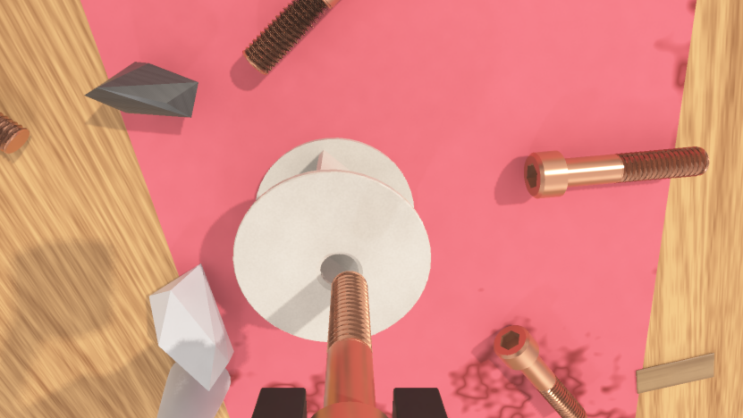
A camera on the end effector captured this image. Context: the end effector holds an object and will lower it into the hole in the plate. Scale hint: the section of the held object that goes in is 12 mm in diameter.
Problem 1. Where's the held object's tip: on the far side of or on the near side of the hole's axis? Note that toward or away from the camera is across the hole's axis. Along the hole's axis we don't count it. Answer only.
Near side
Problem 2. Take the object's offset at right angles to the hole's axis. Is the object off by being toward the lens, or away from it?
Toward the lens, 1.4 mm.
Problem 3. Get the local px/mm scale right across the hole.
2.9
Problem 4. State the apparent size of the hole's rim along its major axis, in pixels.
38 px
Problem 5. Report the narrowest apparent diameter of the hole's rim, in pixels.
33 px
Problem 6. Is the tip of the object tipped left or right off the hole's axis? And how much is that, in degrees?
Right, 1 degree
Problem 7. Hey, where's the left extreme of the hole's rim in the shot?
(320,272)
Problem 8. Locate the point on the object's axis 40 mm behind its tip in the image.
(349,378)
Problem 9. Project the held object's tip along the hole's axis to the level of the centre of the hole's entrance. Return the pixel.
(349,269)
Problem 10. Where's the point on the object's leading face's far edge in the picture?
(349,300)
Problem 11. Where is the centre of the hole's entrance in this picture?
(339,272)
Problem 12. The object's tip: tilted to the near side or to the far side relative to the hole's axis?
Far side
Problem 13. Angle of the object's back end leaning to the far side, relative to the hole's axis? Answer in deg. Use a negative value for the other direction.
-2
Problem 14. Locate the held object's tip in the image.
(349,285)
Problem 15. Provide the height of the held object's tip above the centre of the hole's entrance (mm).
9.9 mm
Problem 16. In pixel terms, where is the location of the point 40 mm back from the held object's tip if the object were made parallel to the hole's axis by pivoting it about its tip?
(351,383)
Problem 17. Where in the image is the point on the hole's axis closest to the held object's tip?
(338,289)
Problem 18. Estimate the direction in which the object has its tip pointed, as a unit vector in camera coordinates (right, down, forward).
[0.00, -0.34, 0.94]
